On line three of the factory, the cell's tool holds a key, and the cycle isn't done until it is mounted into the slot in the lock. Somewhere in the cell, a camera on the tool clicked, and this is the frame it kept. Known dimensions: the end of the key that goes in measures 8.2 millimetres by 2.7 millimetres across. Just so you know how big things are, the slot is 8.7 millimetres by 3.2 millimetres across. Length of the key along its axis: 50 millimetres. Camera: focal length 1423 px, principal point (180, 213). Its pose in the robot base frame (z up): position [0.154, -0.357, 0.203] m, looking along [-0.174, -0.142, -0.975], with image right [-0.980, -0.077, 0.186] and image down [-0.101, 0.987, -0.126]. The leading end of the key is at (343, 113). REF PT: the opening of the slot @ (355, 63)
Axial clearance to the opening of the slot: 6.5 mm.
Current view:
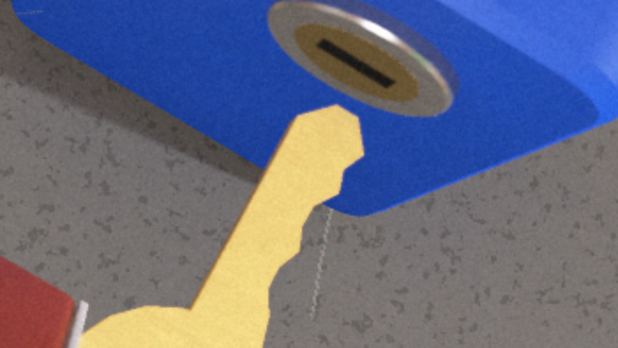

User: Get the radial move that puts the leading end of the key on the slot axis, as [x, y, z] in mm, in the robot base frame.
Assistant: [0.7, -0.3, -3.3]
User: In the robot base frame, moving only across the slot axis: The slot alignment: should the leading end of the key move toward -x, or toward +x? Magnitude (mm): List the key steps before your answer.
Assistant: Move to the right ≈ -1.3 mm, along [-0.90, 0.41, 0.16]
Move away from the viewer ≈ 3.2 mm, along [-0.15, 0.07, -0.99]
x: -1.3 × -0.9 + 3.2 × -0.15 = 0.7 mm
So: +x, 0.7 mm
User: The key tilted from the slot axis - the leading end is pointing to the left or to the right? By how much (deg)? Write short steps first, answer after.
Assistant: Leading end at (343, 113)
20 mm back along its center line: (249, 288)
If it were straight, that would be at (249, 288)
The difference has a component of 0.0 px to the left
At about 10.39 px/mm, that's 0.0 / 10.39 = 0.0 mm
Its rear end leans asin(0.0 / 20) = 0° that way
So: 0°
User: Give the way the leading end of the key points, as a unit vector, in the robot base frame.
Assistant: [-0.42, -0.91, 0.00]
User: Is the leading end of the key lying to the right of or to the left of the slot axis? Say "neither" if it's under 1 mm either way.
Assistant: right
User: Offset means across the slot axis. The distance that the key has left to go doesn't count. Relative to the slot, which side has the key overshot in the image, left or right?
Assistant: Right
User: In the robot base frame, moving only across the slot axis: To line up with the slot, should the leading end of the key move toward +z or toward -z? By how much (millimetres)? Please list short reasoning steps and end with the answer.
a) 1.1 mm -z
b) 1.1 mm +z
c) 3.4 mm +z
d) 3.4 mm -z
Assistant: Move to the right ≈ -1.3 mm, along [-0.90, 0.41, 0.16]
Move away from the viewer ≈ 3.2 mm, along [-0.15, 0.07, -0.99]
z: -1.3 × 0.16 + 3.2 × -0.99 = -3.4 mm
So: d
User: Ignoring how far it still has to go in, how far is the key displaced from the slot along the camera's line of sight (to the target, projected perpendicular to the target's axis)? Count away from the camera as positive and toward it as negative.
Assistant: -3.2 mm
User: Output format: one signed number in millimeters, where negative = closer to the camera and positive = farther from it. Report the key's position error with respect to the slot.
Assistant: -3.2
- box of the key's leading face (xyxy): [328, 104, 358, 122]
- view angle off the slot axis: 70°
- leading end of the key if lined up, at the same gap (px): (327, 116)
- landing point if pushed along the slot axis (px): (372, 59)
